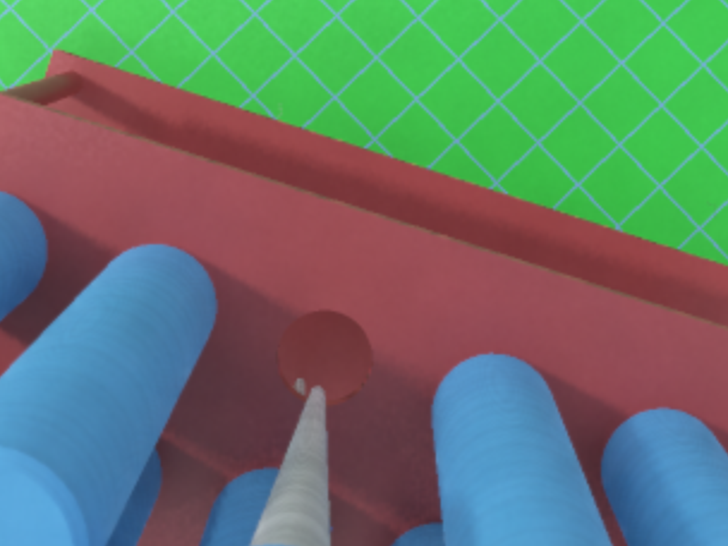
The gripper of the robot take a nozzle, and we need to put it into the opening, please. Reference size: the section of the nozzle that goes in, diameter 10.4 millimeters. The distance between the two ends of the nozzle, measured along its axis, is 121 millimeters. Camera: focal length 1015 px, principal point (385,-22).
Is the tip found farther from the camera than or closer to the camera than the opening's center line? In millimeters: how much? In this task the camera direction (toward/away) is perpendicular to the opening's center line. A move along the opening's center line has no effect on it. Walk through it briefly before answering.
Tip at (317,394), opening at (324,358)
Gap along the axis ≈ 9.5 mm
Pushed straight in, it lands at (321,368)
Its miss has a component of 10.5 px farther from the camera
Scale that way ≈ 6.61 px/mm
Offset = 10.5 / 6.61 = 1.6 mm
So: 1.6 mm farther
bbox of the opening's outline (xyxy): [276, 310, 372, 405]
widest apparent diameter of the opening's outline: 96 px
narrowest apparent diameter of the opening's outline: 95 px
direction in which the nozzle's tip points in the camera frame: [0.00, 0.00, 1.00]
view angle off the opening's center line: 21 degrees
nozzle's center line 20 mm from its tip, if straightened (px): (306,461)
